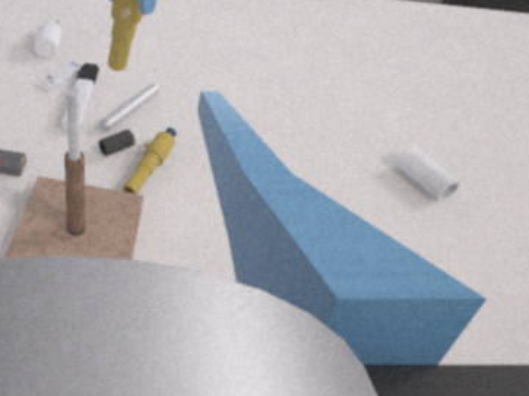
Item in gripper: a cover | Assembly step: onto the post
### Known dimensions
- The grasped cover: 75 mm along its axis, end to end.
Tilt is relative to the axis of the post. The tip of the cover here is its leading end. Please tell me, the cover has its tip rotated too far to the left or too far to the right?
Too far to the left.

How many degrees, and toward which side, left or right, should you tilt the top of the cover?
5 degrees, left

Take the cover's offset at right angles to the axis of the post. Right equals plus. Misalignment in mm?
25 mm

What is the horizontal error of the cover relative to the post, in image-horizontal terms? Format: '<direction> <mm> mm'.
right 25 mm

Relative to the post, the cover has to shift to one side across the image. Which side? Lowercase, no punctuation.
left

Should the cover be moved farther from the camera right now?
No

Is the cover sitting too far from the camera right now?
Yes

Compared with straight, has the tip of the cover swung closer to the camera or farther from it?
farther

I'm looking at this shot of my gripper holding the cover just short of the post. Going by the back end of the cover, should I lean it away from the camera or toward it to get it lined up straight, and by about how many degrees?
Away from the camera, 15°
